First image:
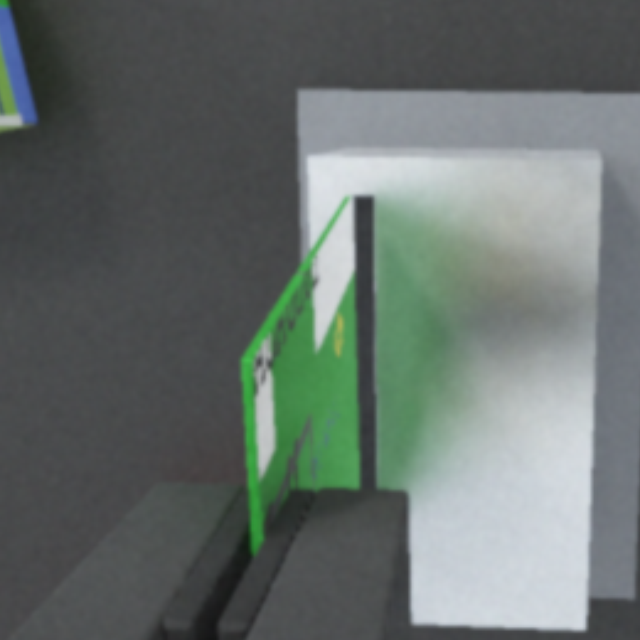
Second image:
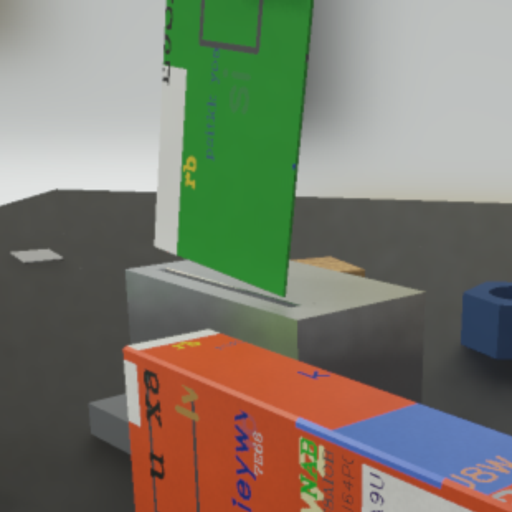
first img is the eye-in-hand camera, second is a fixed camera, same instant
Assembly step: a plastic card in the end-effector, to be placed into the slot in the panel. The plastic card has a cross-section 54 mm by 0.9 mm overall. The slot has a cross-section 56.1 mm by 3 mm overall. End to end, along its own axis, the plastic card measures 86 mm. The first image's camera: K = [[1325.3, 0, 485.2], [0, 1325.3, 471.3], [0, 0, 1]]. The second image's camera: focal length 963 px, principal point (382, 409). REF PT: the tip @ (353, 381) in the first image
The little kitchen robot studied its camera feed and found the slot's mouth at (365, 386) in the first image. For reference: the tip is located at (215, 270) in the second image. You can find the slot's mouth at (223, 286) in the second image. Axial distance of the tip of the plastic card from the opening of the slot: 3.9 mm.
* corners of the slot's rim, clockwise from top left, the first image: (352, 195), (373, 196), (377, 563), (358, 563)
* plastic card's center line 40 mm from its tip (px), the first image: (323, 476)
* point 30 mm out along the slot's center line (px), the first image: (328, 435)
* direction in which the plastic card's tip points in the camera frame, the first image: [0.00, -0.35, 0.94]
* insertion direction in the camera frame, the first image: [0.07, -0.27, 0.96]
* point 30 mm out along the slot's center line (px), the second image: (218, 164)
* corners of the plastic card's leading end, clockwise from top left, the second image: (157, 247), (160, 247), (282, 296), (279, 296)
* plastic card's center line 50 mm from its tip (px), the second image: (230, 60)
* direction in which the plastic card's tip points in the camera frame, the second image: [-0.13, 0.93, 0.34]
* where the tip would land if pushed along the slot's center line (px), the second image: (216, 285)
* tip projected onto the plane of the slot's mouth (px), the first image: (358, 376)
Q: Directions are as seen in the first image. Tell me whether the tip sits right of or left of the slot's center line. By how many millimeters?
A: left, 1.1 mm
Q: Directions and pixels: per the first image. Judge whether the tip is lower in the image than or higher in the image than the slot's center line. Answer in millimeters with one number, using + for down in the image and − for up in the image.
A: -1.6
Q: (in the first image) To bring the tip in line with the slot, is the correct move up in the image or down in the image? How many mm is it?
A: down, 1.6 mm
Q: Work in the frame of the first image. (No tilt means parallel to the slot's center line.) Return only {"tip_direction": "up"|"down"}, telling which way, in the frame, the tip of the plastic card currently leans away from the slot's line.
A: {"tip_direction": "up"}
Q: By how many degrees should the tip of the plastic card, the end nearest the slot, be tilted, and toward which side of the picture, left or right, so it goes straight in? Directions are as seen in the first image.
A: 4° to the right
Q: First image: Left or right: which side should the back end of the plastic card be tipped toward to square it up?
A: Left
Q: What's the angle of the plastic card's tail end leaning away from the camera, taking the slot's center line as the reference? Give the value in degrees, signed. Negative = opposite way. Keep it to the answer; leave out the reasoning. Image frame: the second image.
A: -1
